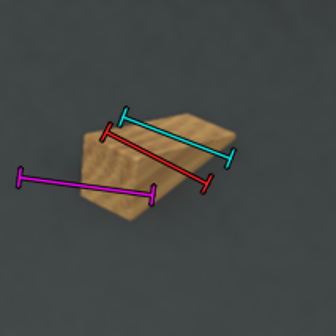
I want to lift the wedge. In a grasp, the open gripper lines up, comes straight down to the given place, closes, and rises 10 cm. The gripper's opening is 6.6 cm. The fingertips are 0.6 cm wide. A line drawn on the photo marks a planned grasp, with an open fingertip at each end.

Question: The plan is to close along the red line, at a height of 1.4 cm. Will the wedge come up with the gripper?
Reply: Yes
